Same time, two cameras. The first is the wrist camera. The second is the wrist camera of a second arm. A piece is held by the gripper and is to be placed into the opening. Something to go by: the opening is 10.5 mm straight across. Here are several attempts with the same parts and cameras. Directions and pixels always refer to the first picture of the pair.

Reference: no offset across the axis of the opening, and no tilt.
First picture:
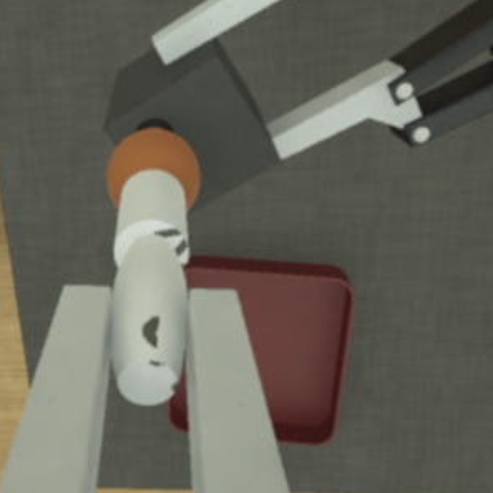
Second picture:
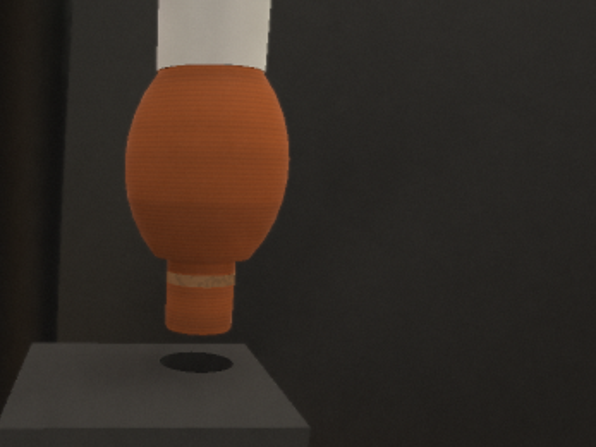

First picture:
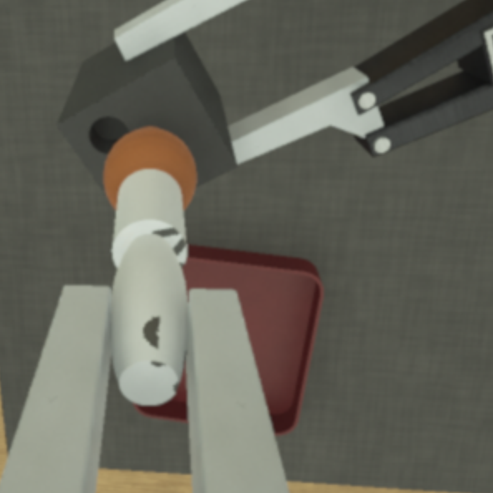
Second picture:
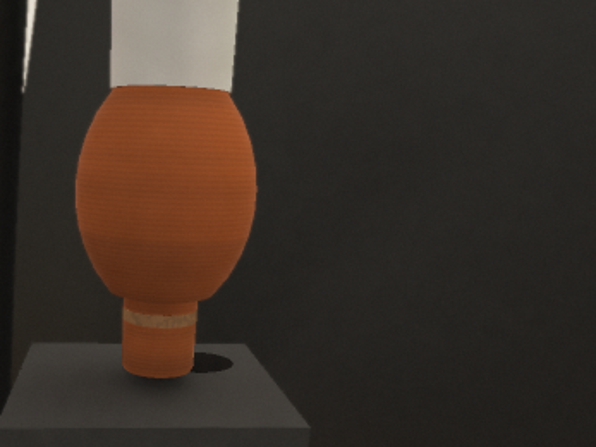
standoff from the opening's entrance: 1.9 mm

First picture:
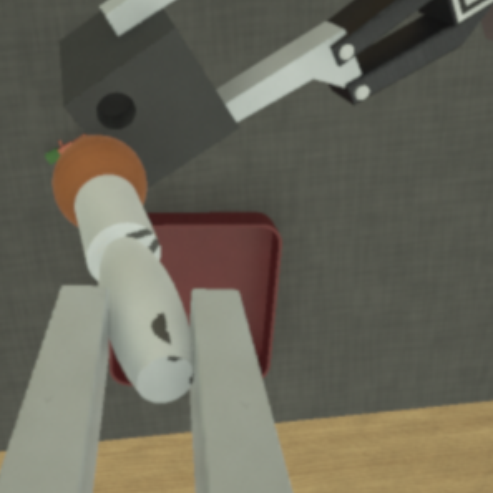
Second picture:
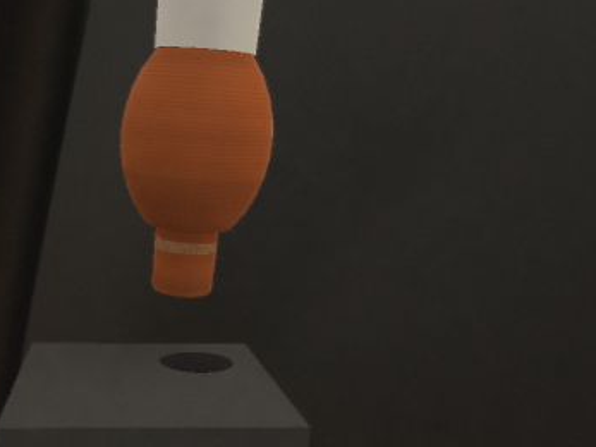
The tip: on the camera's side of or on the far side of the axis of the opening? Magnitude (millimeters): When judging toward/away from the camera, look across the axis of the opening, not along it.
5.8 mm to the far side
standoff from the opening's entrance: 8.6 mm

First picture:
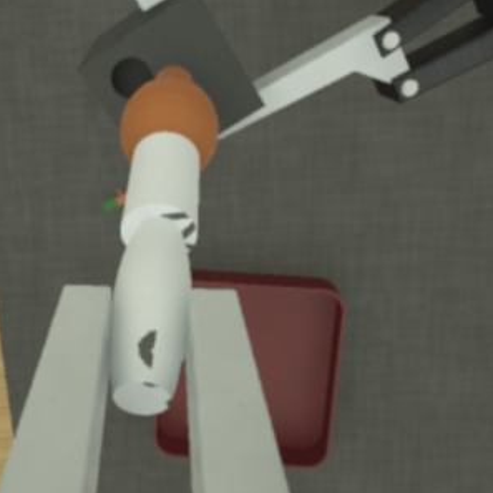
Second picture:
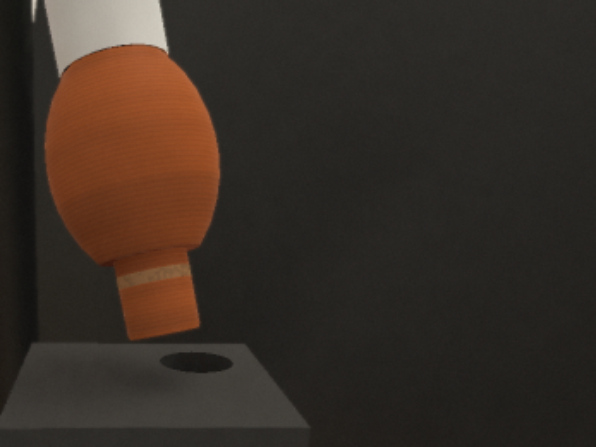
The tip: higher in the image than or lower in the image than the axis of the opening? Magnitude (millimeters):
0.2 mm higher
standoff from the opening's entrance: 6.3 mm

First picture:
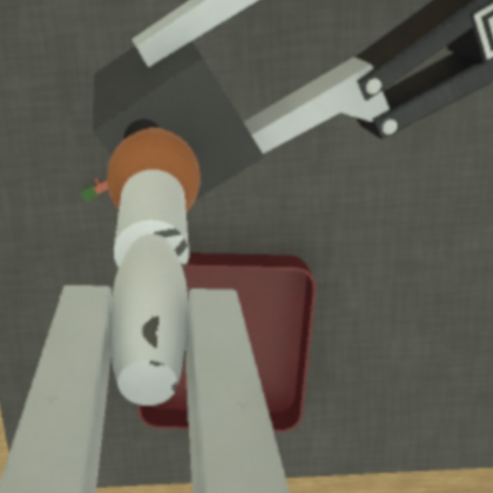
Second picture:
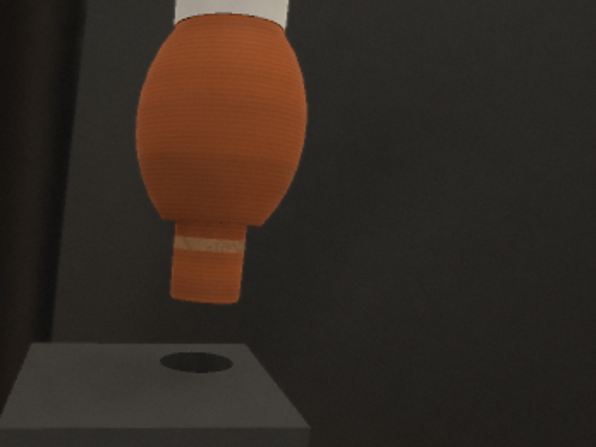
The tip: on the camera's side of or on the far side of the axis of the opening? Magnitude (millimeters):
1.3 mm to the camera's side
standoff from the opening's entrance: 9.6 mm
